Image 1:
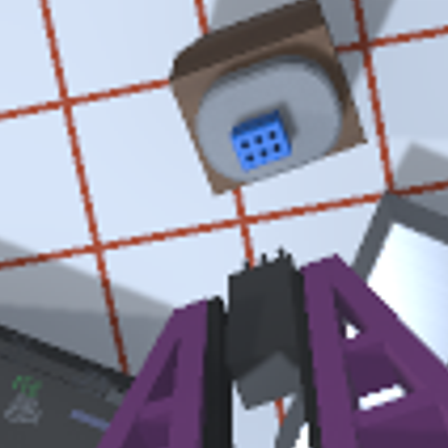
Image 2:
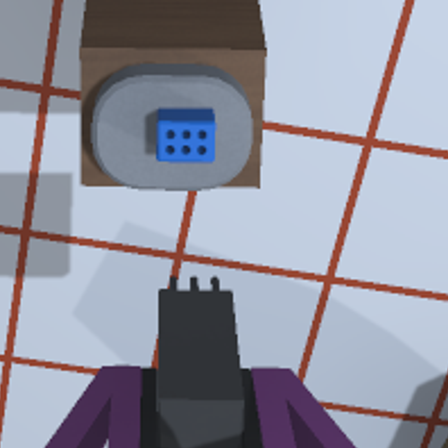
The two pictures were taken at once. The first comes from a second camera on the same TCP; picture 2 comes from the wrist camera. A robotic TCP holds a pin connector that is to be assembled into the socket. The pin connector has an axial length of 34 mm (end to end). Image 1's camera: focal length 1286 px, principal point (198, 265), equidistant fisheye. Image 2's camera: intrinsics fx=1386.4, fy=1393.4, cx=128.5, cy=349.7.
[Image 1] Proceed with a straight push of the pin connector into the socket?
Yes. It's lined up and straight, so push it straight in.
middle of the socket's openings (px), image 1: (261, 146)
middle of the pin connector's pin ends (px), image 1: (266, 265)
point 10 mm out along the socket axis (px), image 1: (262, 162)
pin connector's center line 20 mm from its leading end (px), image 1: (269, 325)
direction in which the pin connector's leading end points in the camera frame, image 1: [0.03, -0.36, 0.93]
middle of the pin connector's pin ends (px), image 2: (193, 289)
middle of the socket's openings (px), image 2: (186, 142)
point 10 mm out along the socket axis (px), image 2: (187, 163)
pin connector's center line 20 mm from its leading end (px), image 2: (197, 363)
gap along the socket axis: 58 mm
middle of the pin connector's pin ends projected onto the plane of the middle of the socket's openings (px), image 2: (185, 141)
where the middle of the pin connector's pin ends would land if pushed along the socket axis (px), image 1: (262, 147)
